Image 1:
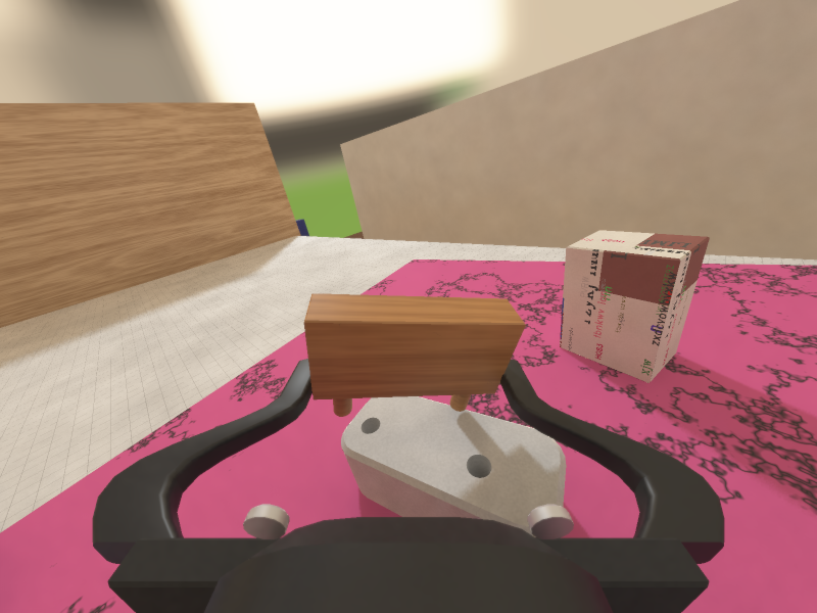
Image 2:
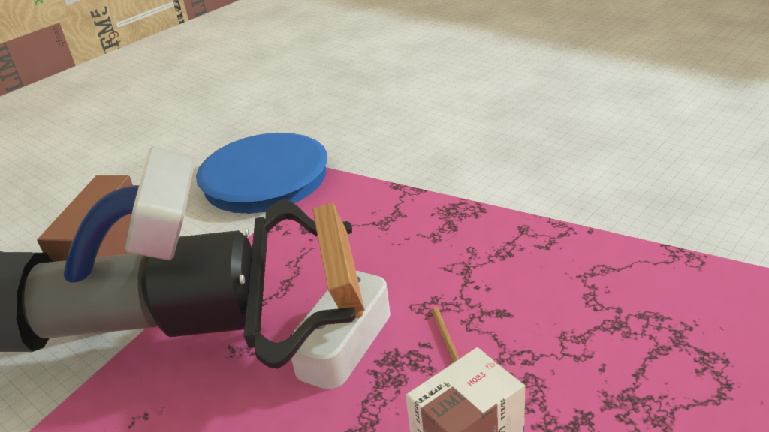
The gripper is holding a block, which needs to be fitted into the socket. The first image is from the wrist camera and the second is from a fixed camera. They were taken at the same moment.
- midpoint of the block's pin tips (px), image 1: x=402, y=407
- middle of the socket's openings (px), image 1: x=418, y=443
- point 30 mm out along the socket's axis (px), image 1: x=401, y=373
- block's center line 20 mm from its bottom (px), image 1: x=408, y=368
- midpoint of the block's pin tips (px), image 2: x=351, y=284
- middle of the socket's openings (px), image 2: x=338, y=301
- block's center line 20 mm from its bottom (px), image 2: x=342, y=266
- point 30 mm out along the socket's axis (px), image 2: x=330, y=261
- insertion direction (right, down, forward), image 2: [0.10, 0.81, 0.57]
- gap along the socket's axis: 7.9 mm
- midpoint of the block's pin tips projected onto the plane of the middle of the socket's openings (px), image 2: x=353, y=295
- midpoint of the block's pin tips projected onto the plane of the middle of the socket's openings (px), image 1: x=406, y=423
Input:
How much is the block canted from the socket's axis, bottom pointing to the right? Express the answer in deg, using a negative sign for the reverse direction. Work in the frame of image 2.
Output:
10
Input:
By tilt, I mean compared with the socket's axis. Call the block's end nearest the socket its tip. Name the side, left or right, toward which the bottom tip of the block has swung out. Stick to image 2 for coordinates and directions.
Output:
right
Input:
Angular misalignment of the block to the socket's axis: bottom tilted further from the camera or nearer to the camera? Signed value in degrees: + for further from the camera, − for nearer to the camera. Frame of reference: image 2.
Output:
16
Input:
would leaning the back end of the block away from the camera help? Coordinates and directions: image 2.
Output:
yes
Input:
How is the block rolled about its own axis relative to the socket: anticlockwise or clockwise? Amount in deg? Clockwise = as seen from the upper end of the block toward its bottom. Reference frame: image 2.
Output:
36° anticlockwise
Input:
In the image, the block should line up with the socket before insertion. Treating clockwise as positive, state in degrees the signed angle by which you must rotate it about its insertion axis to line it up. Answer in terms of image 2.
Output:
+36°
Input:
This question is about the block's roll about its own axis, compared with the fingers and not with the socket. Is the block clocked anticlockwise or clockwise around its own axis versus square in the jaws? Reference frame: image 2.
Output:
anticlockwise
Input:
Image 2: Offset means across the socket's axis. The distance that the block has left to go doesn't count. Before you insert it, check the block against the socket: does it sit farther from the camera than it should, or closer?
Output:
Farther
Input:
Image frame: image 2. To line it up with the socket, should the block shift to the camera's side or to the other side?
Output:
the camera's side
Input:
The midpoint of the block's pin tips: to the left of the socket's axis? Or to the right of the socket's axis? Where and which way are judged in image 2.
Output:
right
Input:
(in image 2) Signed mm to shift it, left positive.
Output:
9.4 mm
